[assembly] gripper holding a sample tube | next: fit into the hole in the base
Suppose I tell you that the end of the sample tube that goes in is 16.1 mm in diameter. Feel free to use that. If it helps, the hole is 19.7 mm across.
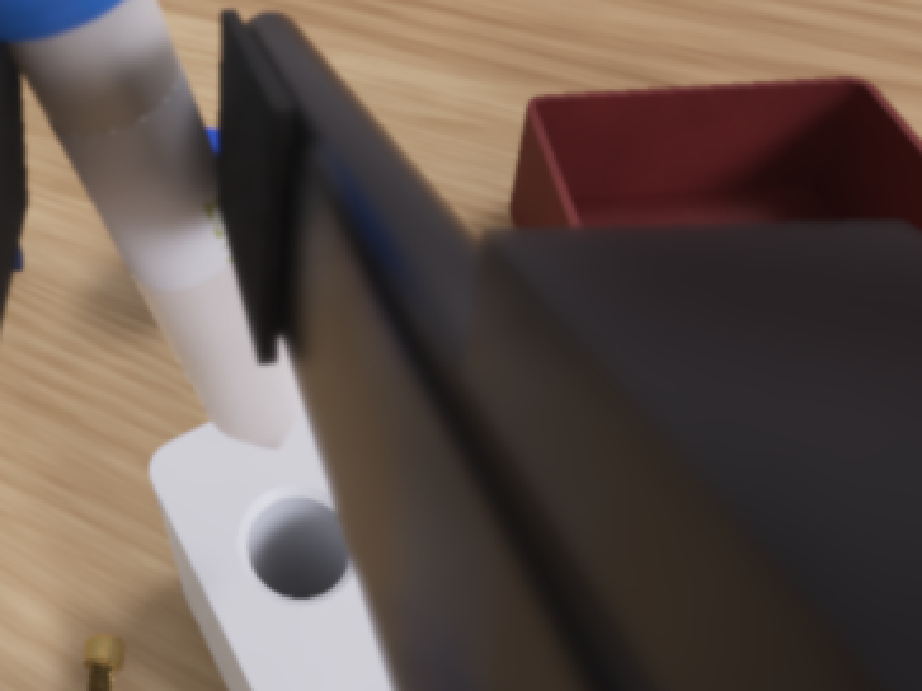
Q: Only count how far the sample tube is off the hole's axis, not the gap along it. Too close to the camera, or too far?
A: Too far.
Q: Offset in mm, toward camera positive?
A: -3.7 mm
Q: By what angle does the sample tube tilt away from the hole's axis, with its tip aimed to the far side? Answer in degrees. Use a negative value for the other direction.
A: 1
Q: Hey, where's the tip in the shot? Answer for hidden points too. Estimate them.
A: (275, 439)
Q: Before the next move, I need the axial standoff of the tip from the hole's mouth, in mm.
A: 30.7 mm
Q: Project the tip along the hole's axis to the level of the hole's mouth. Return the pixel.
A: (283, 523)
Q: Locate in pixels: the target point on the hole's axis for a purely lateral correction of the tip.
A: (291, 458)
